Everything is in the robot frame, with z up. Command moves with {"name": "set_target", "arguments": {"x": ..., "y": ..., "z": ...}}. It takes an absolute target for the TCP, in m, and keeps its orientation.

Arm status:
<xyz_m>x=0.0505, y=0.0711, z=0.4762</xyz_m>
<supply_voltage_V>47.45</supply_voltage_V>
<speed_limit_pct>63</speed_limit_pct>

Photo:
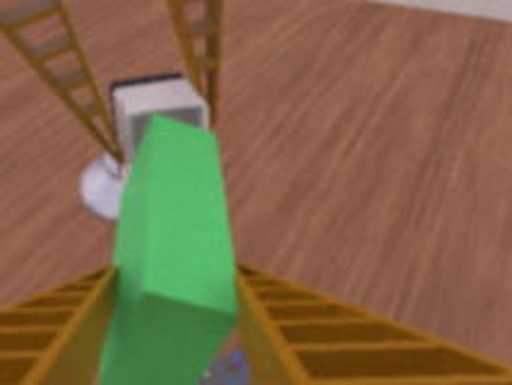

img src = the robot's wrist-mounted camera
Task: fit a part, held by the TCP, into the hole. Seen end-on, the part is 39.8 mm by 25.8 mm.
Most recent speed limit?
63%
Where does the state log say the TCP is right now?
x=0.0505, y=0.0711, z=0.4762
